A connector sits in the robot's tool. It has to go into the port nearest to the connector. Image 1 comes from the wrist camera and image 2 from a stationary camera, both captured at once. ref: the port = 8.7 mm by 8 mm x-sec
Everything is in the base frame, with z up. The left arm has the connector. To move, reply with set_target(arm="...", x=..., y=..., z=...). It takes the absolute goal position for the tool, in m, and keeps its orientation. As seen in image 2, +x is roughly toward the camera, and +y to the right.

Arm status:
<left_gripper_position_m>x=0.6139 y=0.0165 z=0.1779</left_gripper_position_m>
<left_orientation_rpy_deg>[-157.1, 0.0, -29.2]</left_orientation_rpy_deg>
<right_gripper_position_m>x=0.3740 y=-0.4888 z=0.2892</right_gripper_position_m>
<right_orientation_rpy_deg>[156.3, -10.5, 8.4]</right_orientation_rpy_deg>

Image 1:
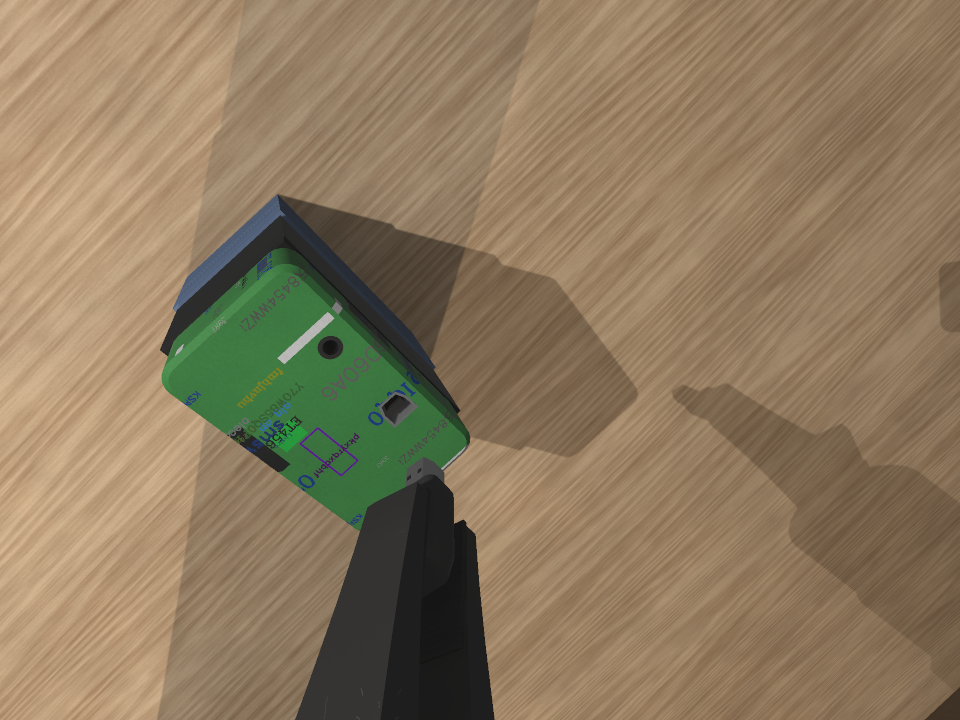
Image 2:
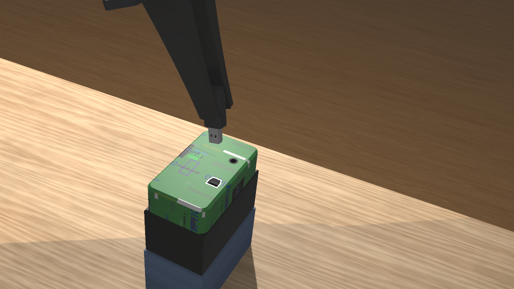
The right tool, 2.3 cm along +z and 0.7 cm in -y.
set_target(arm="right", x=0.3740, y=-0.4958, z=0.3122)
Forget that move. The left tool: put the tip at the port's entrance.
set_target(arm="left", x=0.6140, y=0.0167, z=0.1397)
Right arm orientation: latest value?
[156.3, -10.5, 8.4]
